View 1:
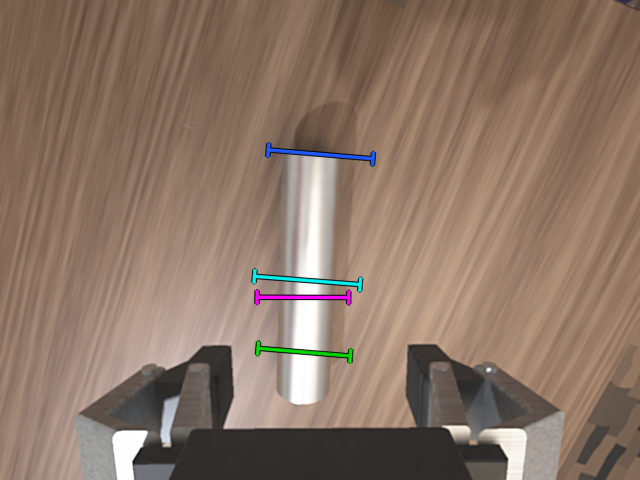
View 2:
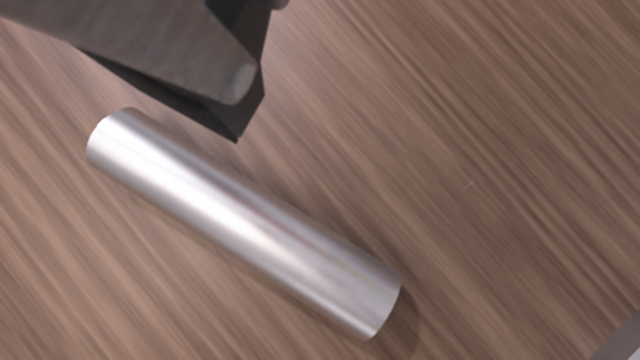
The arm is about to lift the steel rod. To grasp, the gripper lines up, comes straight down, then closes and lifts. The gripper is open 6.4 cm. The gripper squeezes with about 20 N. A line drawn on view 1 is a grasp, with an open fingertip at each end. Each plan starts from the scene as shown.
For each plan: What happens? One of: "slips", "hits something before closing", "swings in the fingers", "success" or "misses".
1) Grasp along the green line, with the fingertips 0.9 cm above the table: swings in the fingers
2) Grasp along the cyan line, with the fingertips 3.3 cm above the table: slips
